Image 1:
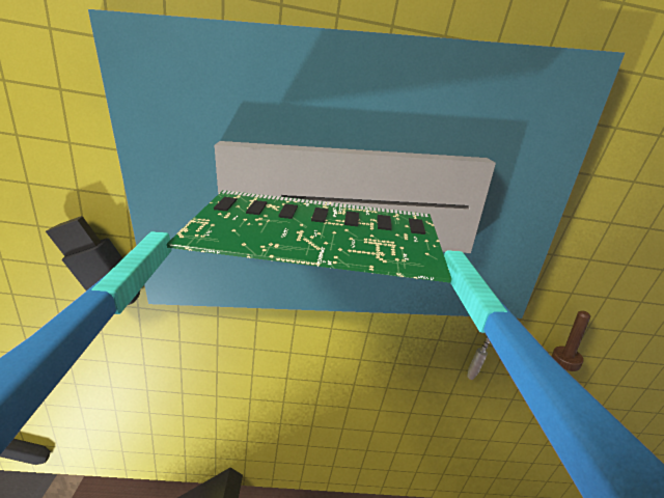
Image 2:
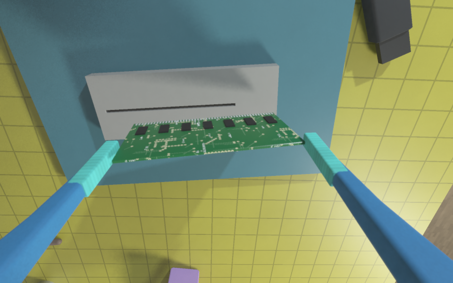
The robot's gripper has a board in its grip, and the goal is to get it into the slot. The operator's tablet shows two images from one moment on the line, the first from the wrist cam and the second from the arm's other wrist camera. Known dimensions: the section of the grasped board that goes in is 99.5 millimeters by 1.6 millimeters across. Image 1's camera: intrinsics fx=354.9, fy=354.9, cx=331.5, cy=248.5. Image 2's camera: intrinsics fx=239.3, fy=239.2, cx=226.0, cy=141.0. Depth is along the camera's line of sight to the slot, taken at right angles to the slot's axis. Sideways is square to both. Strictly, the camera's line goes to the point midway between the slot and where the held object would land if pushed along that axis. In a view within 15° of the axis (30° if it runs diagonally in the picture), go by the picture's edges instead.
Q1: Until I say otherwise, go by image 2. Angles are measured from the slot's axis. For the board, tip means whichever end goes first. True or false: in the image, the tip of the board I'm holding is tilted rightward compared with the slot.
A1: False

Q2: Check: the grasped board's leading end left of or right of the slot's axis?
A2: Right

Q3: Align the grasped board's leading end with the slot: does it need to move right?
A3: No

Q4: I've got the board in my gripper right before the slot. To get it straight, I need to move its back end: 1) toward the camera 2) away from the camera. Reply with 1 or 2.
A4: 2

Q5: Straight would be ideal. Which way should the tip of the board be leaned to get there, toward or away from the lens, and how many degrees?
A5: Toward the lens, 6°

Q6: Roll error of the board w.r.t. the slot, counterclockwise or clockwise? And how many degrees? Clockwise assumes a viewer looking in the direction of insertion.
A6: Clockwise, 1°
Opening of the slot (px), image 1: (376, 202)
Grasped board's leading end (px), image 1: (324, 203)
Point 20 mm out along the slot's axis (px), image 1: (382, 216)
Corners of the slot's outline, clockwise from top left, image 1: (285, 195), (465, 205), (464, 209), (285, 199)
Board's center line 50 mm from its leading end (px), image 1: (308, 256)
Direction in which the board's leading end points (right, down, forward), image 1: [0.10, -0.49, 0.86]
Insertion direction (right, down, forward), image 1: [-0.03, -0.46, 0.89]
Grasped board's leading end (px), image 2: (206, 118)
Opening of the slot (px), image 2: (170, 108)
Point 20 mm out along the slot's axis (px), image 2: (165, 117)
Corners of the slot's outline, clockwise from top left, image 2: (108, 110), (232, 103), (232, 106), (109, 112)
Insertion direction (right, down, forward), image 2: [-0.03, -0.46, 0.89]
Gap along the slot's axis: 17 mm
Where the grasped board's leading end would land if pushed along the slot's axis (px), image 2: (207, 110)
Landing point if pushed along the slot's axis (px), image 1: (324, 192)

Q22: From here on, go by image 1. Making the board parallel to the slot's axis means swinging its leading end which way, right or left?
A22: Left

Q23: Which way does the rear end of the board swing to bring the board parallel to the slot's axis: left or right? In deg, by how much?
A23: Right, 8°
